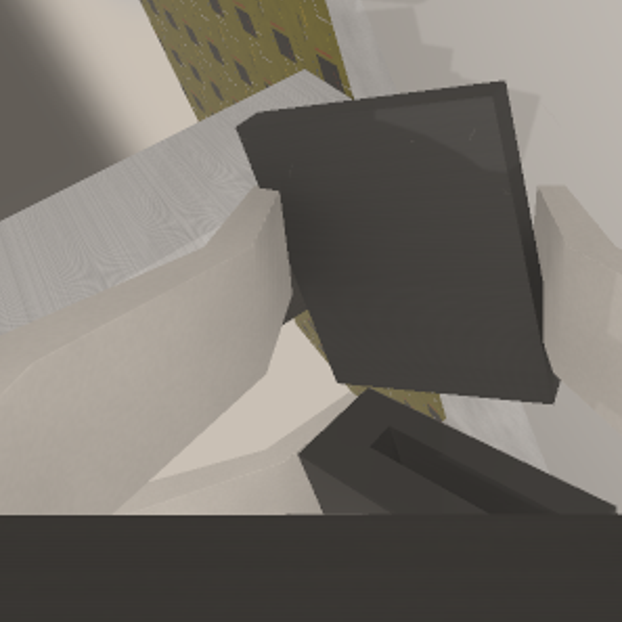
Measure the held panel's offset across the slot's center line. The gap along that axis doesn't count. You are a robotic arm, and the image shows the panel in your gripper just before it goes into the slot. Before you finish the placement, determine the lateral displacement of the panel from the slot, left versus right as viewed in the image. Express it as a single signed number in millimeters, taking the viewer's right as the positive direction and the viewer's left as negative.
+1.5 mm
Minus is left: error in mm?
1.5 mm
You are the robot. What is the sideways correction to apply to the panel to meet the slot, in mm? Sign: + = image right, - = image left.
-1.5 mm
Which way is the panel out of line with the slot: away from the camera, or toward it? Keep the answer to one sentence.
It is out of line away from the camera.
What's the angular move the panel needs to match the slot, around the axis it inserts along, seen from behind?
18 degrees clockwise
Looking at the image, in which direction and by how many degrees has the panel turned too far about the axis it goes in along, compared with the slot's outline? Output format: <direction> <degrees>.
counterclockwise 18
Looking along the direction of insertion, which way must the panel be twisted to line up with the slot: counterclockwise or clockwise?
clockwise
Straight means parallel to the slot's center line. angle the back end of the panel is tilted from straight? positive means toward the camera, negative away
-3°
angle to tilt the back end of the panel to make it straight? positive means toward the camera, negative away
+3°
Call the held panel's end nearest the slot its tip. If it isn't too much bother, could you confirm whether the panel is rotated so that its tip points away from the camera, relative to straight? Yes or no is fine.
No
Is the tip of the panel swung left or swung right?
It's swung right.
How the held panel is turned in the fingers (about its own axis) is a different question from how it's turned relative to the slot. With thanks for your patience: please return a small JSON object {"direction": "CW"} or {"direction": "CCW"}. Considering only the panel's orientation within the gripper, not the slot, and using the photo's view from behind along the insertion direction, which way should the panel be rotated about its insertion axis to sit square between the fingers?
{"direction": "CCW"}
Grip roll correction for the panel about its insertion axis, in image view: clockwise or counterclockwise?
counterclockwise
